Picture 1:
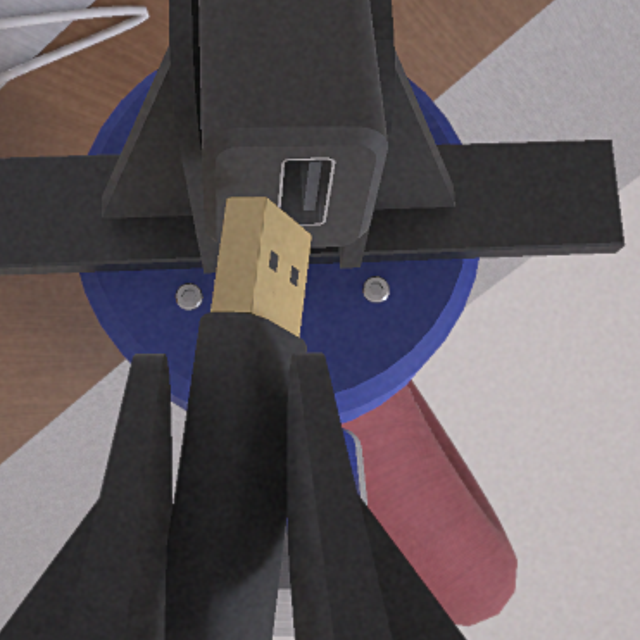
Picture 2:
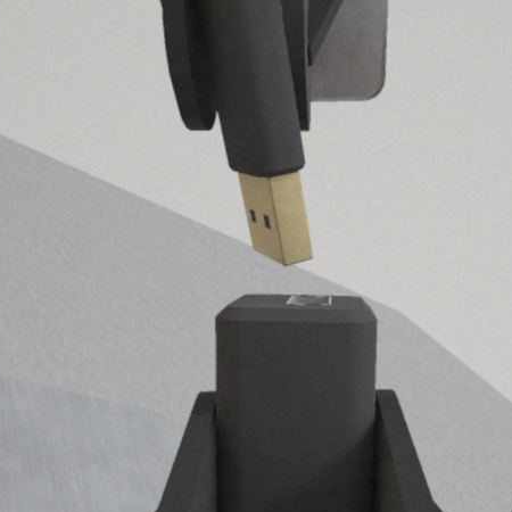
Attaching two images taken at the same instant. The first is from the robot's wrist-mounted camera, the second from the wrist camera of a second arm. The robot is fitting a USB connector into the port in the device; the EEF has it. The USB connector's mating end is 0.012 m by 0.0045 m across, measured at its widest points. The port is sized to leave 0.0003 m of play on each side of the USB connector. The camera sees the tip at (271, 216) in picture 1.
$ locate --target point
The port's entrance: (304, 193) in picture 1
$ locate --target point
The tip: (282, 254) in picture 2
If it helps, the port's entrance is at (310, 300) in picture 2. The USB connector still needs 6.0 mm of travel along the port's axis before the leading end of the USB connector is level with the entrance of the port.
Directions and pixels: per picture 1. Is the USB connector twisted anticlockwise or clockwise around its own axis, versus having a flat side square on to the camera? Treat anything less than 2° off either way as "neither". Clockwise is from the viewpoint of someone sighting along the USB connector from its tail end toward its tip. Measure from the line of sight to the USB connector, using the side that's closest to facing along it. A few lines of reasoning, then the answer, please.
Across its tip, its midline runs from (251, 216) to (291, 215)
Square to the camera, that would run from (249, 213) to (292, 219)
So it's rolled about 27° anticlockwise
So: anticlockwise
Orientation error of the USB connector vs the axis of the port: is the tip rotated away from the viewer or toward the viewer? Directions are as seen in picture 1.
toward
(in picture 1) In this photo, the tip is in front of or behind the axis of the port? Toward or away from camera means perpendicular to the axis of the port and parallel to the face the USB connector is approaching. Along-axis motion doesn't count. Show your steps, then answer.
Picture 1: tip at (271, 216), port at (304, 193)
Picture 2: tip at (282, 254), port at (310, 300)
Let g be the gap along the axis, d the offset away from picture 1's camera, and s the offset to the right in picture 1
s ≈ -3.8 mm
In picture 1 it looks 2.1 mm out along the axis: 0.83 g + 0.56 d + 0.01 s = 2.1
In picture 2 it looks 6.4 mm out along the axis: 1.0 g - 0.09 d + 0.01 s = 6.4
Solving: g = 6.0 mm, d = -5.1 mm
So: in front
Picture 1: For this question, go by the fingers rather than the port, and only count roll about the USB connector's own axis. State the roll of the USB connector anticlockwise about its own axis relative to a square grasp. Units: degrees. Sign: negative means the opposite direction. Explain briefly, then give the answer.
Across its tip, its midline runs from (251, 216) to (291, 215)
Square in the fingers, that would run from (249, 213) to (292, 219)
So it's rolled about 27° anticlockwise
So: 27
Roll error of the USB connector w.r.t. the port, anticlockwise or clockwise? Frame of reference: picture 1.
anticlockwise
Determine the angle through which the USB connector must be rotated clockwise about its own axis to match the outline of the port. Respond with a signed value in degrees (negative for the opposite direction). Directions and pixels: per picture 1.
26
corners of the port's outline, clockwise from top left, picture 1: (284, 159), (332, 159), (322, 223), (279, 224)
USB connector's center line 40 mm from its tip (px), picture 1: (218, 618)
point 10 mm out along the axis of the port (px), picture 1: (310, 271)
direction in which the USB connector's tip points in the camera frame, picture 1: [0.11, -0.97, 0.24]
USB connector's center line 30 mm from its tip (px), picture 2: (239, 21)
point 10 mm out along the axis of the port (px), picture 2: (311, 225)
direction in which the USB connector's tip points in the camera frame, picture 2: [0.13, 0.91, 0.41]
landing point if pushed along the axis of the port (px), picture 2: (282, 296)
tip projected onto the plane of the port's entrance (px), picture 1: (268, 168)
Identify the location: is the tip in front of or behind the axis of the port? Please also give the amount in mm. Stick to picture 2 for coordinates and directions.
behind, 4.9 mm
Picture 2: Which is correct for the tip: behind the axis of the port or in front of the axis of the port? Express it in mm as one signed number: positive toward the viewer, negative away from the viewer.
-4.9
